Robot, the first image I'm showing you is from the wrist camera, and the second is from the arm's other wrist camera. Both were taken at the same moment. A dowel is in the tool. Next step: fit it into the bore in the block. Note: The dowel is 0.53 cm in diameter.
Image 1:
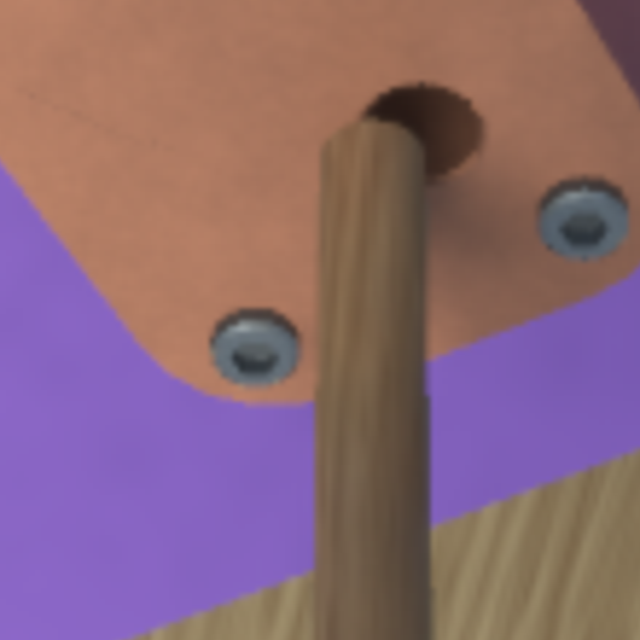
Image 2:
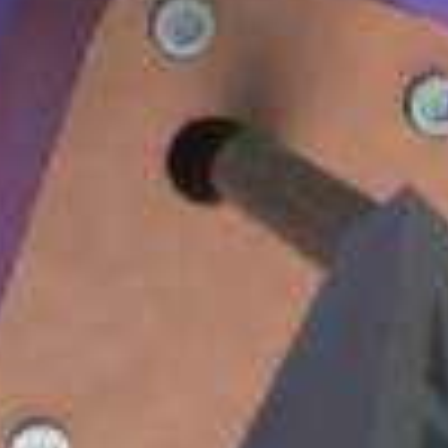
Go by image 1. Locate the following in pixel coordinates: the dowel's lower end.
(372, 160)
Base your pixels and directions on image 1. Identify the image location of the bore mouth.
(420, 135)
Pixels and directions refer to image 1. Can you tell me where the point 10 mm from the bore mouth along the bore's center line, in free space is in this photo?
(423, 267)
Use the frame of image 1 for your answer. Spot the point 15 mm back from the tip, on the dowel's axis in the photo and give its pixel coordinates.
(372, 372)
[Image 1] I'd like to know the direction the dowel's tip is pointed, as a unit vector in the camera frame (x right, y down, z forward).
[0.00, -0.69, 0.72]
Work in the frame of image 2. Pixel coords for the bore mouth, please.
(211, 160)
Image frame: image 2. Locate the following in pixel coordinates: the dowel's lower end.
(250, 170)
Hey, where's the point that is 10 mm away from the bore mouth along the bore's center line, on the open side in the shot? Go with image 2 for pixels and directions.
(241, 188)
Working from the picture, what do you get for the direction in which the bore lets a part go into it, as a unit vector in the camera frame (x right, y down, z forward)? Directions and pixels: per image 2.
[-0.28, -0.07, 0.96]
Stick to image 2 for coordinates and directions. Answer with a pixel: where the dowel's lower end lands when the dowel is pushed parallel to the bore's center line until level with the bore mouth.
(249, 169)
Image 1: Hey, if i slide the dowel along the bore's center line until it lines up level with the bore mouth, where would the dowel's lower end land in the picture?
(372, 157)
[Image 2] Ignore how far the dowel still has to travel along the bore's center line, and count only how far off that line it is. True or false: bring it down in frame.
False
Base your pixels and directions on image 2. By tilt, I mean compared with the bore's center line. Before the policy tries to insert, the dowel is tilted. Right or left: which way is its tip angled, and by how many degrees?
Left, 2 degrees
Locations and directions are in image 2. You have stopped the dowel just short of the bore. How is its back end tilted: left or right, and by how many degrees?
Right, 2°
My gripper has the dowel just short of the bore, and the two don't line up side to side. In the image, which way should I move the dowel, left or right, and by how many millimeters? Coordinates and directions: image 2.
Left, 2.7 mm
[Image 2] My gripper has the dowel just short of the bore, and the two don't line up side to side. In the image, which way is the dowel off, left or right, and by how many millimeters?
Right, 2.7 mm
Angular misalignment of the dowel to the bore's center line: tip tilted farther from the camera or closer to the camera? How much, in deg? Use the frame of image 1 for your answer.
2° closer
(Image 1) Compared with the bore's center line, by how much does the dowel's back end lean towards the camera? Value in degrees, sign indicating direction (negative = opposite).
-2
